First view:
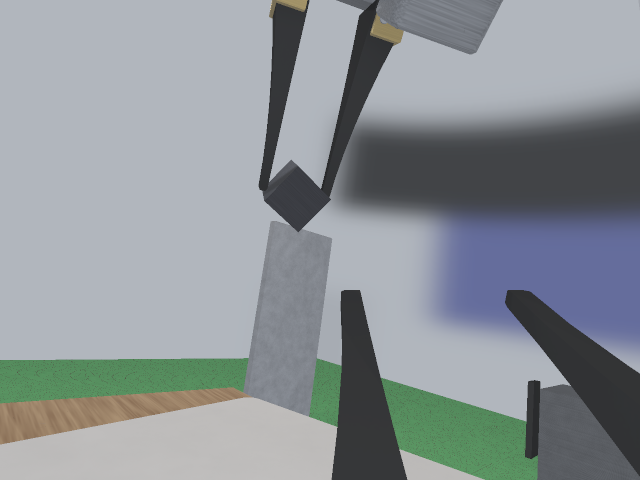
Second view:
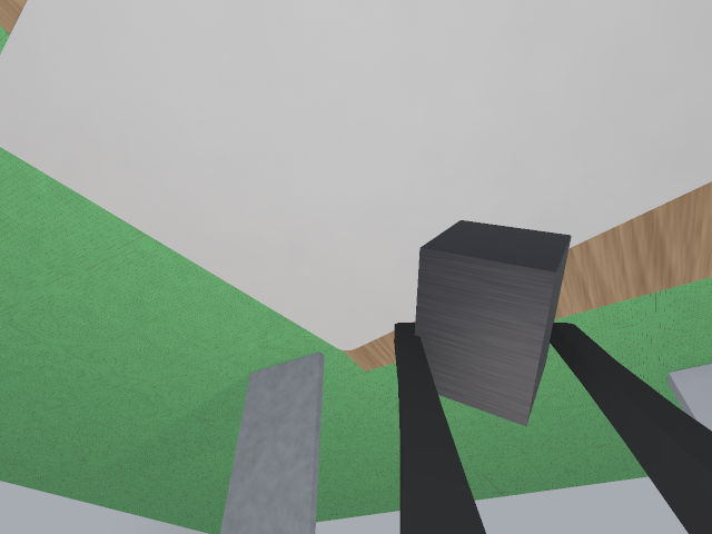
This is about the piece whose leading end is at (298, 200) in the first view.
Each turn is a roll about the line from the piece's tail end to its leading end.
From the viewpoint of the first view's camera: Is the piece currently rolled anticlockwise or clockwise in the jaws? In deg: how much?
32 deg clockwise
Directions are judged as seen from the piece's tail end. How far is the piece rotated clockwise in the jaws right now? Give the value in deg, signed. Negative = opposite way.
-32
